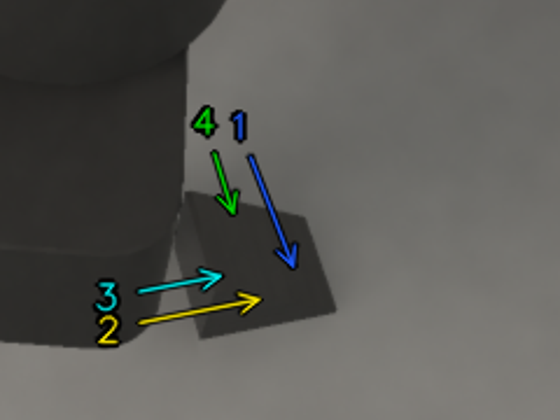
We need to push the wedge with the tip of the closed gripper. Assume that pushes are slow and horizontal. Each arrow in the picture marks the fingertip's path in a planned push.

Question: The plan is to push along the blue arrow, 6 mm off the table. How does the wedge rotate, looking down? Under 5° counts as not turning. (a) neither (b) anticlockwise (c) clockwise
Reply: c
